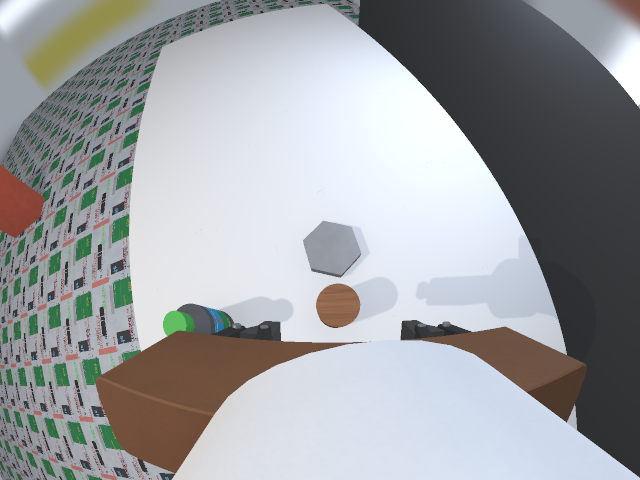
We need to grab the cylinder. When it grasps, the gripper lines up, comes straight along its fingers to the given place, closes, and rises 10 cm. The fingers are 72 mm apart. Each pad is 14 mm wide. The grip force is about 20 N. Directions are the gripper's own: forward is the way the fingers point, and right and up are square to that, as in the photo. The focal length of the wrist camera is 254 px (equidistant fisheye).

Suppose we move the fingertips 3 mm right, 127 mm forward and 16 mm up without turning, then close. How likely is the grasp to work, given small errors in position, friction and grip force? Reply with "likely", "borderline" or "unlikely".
unlikely

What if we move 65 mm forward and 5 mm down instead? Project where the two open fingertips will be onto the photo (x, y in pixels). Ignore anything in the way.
[293, 311] and [379, 311]

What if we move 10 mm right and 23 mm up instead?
[297, 296] and [419, 294]

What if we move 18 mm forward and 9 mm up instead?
[285, 310] and [394, 310]

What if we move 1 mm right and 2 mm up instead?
[282, 329] and [403, 328]

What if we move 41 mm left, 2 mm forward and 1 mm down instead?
[218, 327] and [333, 333]

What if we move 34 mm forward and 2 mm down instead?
[288, 318] and [387, 318]

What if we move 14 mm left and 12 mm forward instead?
[262, 324] and [375, 326]

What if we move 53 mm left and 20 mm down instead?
[203, 353] and [312, 363]
